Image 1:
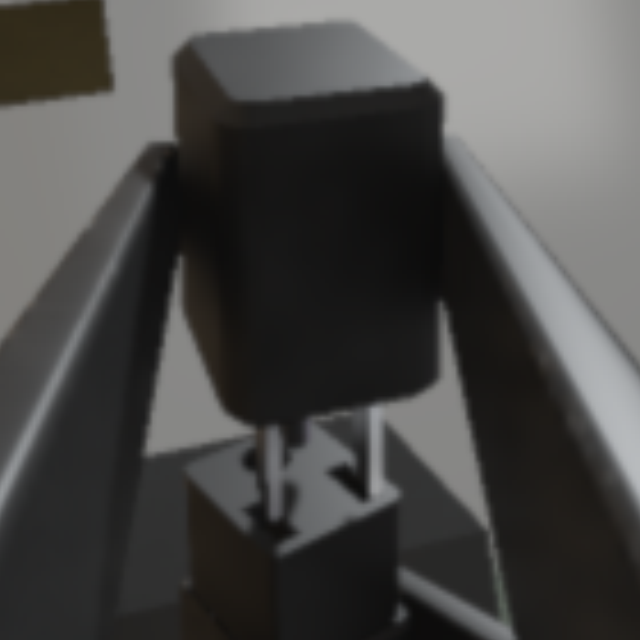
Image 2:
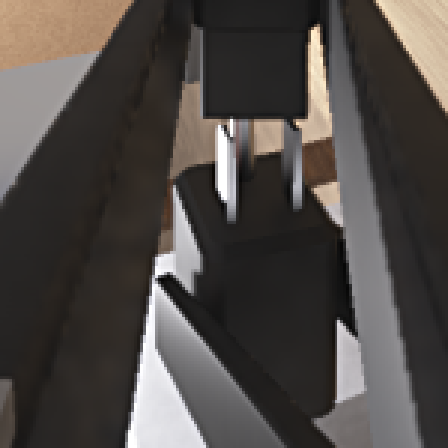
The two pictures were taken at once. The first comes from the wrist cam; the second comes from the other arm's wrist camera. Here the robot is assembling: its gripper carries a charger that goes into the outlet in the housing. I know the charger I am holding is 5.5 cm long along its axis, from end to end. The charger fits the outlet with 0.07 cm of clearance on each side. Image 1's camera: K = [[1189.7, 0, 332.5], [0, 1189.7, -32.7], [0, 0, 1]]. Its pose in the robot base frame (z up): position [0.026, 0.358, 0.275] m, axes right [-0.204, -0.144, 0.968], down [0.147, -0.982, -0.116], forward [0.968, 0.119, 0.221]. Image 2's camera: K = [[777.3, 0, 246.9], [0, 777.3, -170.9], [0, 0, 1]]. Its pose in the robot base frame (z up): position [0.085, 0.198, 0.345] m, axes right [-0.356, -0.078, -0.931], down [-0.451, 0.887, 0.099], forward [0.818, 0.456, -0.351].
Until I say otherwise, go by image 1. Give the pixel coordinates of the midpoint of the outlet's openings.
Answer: (290, 480)

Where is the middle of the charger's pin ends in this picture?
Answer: (306, 468)

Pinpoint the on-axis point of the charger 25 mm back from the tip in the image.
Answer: (303, 288)

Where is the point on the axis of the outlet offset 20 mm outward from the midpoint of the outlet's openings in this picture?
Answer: (287, 338)

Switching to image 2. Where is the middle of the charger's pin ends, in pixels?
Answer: (251, 114)

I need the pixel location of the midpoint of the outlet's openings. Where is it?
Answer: (254, 92)

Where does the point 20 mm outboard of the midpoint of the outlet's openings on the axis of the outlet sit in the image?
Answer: (253, 187)

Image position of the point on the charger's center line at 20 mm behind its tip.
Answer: (251, 211)

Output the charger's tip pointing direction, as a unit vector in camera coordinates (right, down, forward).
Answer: [0.00, -0.99, -0.11]

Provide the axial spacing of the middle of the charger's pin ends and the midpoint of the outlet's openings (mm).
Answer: 3.1

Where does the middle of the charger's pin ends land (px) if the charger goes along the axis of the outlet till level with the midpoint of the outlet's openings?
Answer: (251, 98)

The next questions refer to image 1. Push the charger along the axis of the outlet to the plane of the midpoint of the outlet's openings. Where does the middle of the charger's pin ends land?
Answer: (306, 490)

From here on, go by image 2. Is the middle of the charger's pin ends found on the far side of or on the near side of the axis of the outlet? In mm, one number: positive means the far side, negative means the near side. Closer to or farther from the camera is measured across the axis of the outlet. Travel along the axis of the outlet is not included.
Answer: -2.8

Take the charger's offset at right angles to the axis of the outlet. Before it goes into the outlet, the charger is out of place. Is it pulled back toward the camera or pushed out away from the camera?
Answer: Pulled back

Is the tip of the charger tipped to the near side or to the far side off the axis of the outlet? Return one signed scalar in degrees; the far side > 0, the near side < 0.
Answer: 2

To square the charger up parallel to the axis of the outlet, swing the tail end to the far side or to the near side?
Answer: Far side

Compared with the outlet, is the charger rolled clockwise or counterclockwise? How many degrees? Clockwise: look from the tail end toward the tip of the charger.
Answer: 18 degrees clockwise

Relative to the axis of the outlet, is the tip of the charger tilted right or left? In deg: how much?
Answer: 1 degree left

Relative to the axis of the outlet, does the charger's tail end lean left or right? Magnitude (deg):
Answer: 1 degree right

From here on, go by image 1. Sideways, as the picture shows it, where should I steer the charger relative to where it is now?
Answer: Further left

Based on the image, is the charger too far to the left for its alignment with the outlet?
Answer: No
